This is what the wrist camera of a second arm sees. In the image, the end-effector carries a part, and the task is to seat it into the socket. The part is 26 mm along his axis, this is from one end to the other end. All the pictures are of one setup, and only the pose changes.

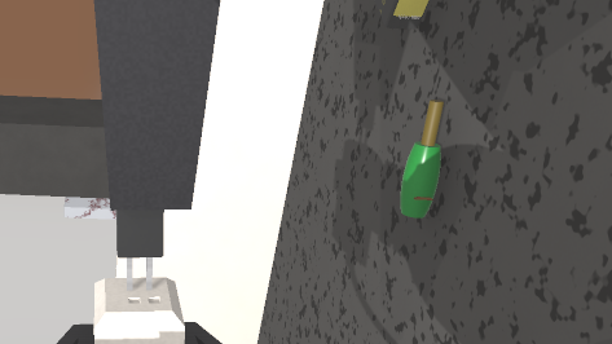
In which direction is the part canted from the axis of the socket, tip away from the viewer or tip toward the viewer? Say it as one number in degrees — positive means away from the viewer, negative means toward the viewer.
-4
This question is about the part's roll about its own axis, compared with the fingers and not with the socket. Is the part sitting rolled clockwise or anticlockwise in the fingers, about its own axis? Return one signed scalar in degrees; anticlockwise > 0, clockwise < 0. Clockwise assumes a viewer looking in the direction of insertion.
2
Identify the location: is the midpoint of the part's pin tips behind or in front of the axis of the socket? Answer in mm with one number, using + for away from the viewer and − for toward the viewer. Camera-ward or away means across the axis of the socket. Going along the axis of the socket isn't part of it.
3.7
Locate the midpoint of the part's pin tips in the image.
[139, 289]

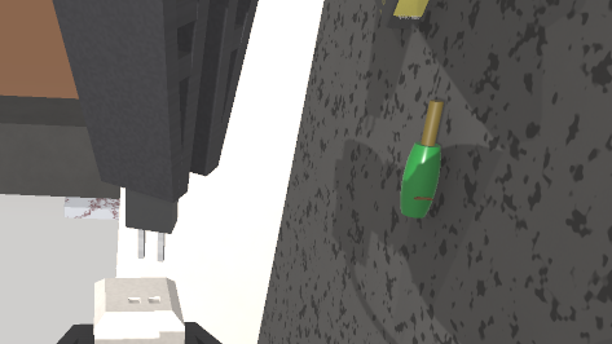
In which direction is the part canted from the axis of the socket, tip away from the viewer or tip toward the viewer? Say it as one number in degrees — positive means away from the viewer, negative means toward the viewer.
8
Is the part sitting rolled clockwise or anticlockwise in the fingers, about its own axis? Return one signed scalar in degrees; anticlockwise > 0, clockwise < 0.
17
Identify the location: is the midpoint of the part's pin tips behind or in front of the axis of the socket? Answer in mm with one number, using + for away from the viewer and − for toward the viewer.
3.1
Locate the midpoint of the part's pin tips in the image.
[150, 258]

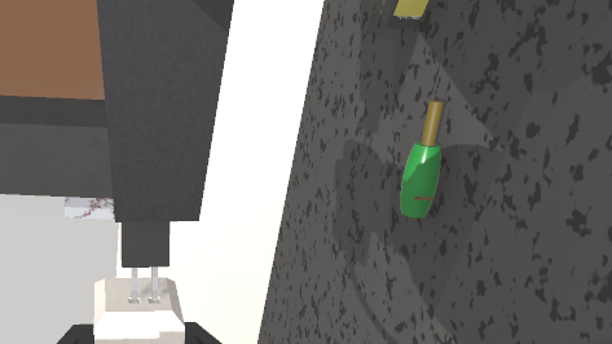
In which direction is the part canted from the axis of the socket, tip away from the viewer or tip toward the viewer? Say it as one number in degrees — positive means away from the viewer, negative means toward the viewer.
0
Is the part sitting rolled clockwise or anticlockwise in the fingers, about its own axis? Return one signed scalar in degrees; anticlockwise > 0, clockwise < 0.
0
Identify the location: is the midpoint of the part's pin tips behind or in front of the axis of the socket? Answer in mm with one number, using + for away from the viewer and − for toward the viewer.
0.0
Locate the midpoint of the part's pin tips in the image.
[144, 297]

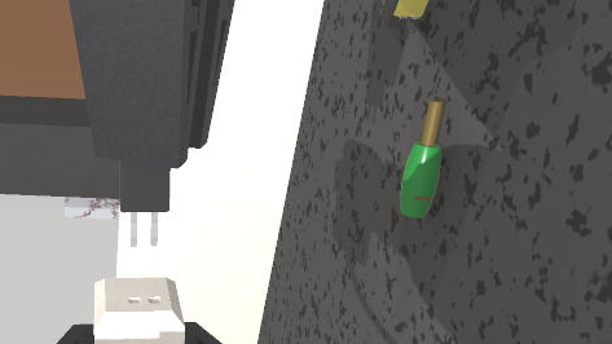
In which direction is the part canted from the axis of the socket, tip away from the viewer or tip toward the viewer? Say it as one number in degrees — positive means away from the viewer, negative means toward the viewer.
0
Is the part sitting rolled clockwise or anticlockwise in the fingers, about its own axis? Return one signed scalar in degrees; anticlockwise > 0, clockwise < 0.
24
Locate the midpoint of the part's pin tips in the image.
[143, 245]

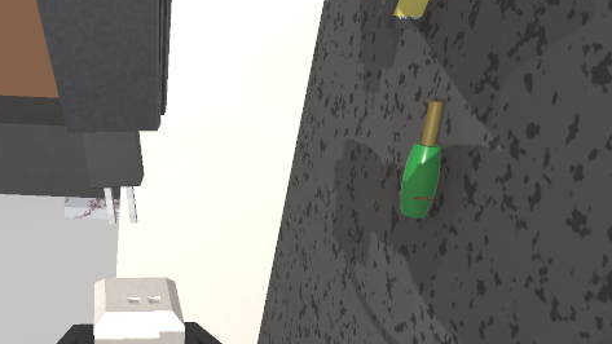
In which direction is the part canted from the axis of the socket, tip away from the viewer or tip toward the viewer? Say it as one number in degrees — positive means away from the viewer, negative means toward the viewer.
1
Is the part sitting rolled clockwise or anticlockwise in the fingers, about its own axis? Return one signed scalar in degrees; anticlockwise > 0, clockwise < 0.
0
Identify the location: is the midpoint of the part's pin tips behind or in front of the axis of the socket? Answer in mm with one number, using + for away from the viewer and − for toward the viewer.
-3.1
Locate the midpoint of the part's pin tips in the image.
[123, 222]

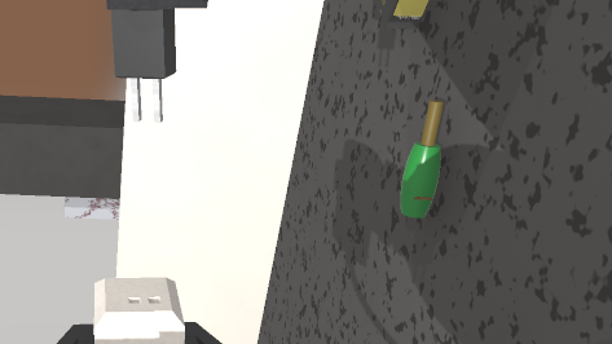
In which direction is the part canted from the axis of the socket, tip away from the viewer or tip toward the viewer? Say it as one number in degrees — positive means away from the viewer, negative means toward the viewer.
0
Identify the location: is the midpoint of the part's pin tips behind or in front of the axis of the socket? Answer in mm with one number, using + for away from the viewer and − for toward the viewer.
-4.1
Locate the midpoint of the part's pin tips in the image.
[147, 121]

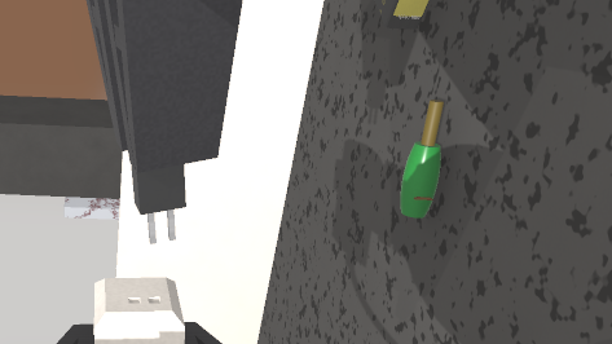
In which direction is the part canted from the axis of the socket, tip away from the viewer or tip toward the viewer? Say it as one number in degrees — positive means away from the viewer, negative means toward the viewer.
7
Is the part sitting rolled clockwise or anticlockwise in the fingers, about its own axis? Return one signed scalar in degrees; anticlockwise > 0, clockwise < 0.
-3
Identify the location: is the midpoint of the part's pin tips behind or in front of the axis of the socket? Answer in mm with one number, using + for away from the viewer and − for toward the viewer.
4.5
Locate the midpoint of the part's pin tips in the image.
[162, 240]

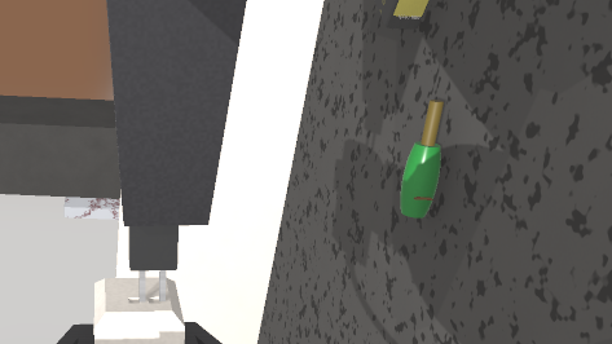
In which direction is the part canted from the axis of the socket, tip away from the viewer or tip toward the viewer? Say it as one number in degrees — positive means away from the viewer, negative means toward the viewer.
1
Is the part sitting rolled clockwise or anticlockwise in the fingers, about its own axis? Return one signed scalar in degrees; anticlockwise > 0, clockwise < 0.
0
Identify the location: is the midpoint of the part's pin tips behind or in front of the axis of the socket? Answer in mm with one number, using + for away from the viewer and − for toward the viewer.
-0.2
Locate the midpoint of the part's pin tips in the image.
[152, 300]
